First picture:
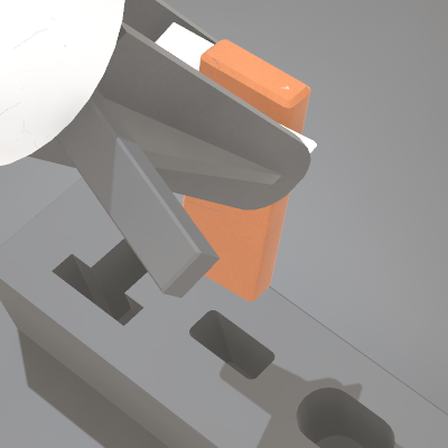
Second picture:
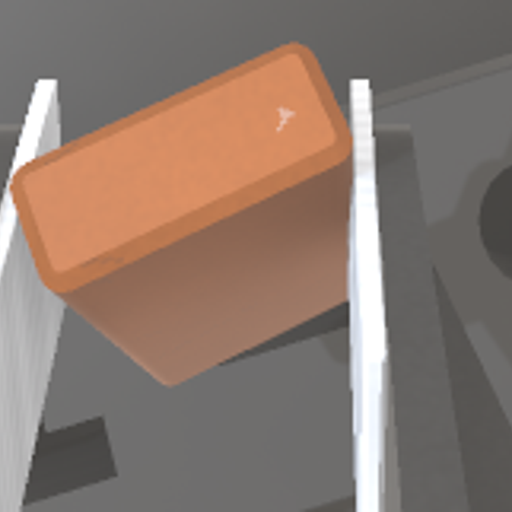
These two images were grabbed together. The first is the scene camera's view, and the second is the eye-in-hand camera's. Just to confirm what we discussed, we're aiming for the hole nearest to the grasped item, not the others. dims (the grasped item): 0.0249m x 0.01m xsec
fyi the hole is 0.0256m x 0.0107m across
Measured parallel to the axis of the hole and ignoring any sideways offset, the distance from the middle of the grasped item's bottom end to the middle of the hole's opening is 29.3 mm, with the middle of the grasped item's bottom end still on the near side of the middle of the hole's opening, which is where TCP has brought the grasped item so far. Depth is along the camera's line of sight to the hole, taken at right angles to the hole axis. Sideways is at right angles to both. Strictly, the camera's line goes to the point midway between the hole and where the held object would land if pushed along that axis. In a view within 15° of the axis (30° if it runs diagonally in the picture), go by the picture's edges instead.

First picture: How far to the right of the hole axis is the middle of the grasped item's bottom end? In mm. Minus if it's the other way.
3.4

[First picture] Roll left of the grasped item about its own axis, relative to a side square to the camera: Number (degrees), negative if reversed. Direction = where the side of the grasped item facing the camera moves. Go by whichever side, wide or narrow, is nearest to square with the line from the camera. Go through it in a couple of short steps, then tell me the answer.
Across its leading end, its midline runs from (188, 251) to (258, 293)
Square to the camera, that would run from (180, 265) to (265, 279)
So it's rolled about 29° left
Final answer: 29

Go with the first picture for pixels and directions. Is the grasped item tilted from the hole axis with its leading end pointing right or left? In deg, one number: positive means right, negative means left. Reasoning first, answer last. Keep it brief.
Leading end at (223, 272)
50 mm back along its center line: (245, 135)
If it were straight, that would be at (190, 160)
The difference has a component of 60.4 px right
At about 4.31 px/mm, that's 60.4 / 4.31 = 14.0 mm
Its tail end leans asin(14.0 / 50) = 16° that way, so its leading end points left
Final answer: -16

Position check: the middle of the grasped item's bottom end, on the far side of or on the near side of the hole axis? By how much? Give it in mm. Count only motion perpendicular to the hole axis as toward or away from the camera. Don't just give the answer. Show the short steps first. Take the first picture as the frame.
Leading end at (223, 272), hole at (231, 344)
Gap along the axis ≈ 29.3 mm
Pushed straight in, it lands at (238, 325)
Its miss has a component of 16.1 px to the far side
Scale that way ≈ 3.01 px/mm
Offset = 16.1 / 3.01 = 5.3 mm
Final answer: 5.3 mm to the far side

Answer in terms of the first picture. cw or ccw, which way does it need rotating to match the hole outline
cw

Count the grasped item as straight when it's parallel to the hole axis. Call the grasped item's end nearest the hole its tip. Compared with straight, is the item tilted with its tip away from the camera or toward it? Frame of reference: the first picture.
It's tilted with its tip toward the camera.

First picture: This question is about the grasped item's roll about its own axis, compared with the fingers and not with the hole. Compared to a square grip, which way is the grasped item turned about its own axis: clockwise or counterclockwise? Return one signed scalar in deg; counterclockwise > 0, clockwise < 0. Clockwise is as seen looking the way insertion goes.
25
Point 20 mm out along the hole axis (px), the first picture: (221, 309)
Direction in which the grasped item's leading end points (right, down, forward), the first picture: [-0.29, 0.64, 0.72]
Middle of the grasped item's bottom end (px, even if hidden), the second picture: (245, 301)
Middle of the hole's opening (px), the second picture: (288, 301)
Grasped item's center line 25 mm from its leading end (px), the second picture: (228, 264)
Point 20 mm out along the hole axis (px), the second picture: (284, 329)
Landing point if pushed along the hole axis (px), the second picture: (258, 264)

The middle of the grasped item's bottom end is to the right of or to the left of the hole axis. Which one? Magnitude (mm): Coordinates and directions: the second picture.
4.2 mm left

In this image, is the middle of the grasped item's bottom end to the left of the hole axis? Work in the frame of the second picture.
Yes

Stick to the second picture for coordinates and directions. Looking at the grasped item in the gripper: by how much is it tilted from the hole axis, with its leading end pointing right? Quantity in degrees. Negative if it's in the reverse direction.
1
